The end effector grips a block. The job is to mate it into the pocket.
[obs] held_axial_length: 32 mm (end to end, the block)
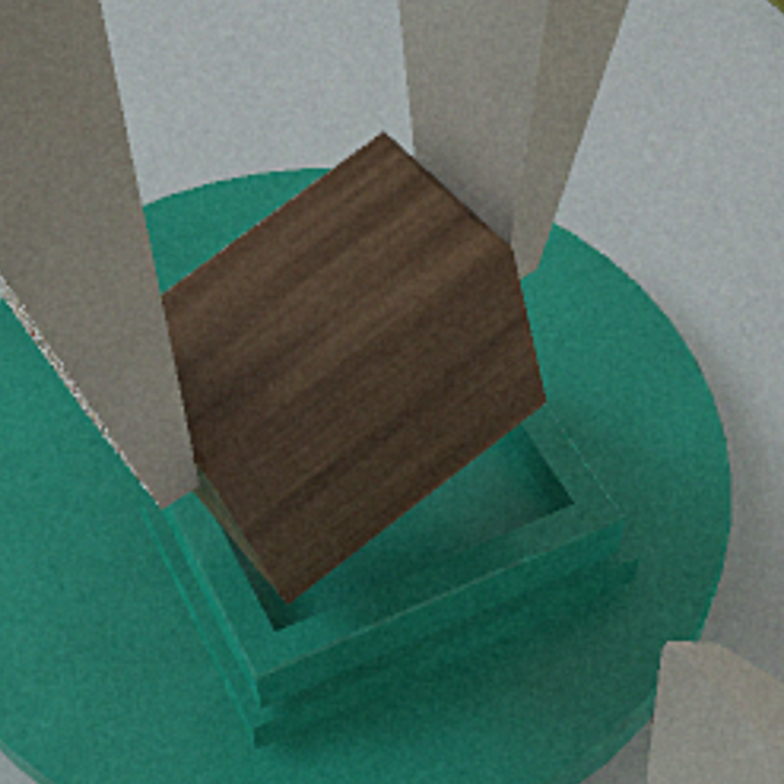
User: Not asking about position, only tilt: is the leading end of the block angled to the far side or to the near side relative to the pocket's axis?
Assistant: far side
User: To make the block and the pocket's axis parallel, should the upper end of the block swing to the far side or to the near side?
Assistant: far side
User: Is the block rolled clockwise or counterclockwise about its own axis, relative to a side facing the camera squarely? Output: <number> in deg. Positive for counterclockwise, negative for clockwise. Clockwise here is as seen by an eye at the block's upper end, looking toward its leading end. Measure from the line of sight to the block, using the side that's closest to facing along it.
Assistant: +17
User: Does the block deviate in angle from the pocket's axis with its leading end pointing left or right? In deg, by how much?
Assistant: right, 11 degrees
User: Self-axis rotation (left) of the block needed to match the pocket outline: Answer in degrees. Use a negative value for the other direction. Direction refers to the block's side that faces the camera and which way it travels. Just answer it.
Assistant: +10
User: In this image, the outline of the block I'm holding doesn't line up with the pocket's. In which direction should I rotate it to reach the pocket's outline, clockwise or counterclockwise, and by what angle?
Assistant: Clockwise, 10°.
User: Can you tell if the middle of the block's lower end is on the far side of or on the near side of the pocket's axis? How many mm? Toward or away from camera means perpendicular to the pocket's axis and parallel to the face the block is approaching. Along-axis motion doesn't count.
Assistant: near side, 2 mm
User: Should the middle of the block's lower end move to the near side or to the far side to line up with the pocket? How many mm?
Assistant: far side, 2 mm
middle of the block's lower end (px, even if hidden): (365, 446)
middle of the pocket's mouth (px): (384, 492)
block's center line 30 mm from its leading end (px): (303, 303)
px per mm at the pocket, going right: 7.9
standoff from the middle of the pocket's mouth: 13 mm
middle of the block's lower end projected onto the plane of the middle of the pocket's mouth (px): (368, 504)
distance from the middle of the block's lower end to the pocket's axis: 3 mm
